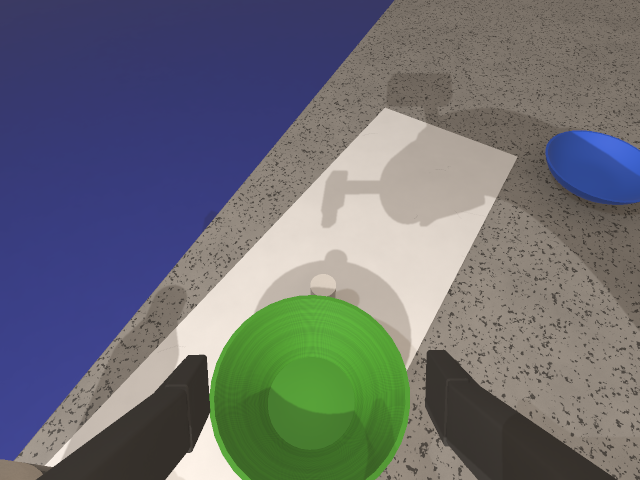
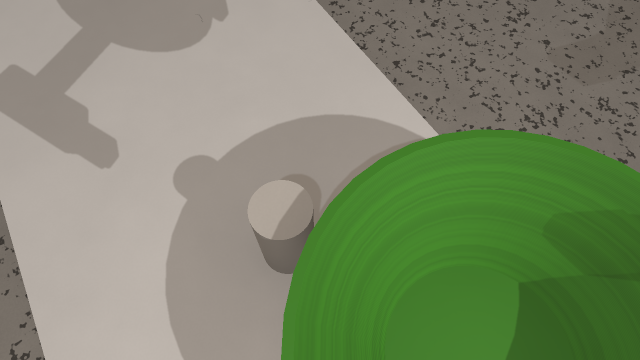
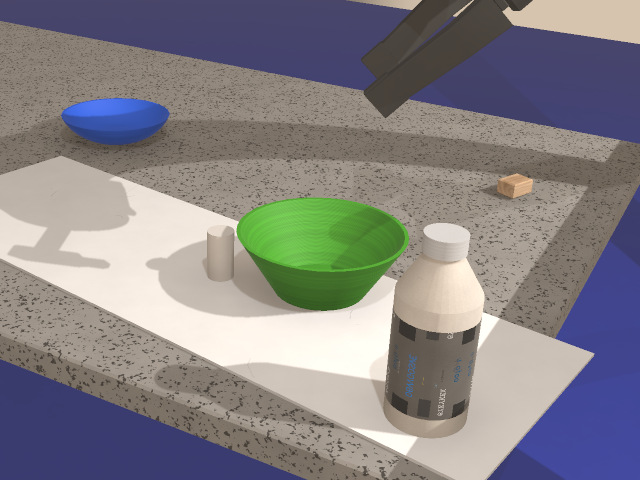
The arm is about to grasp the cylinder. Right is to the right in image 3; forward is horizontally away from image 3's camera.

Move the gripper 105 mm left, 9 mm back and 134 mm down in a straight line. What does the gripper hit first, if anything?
The bowl
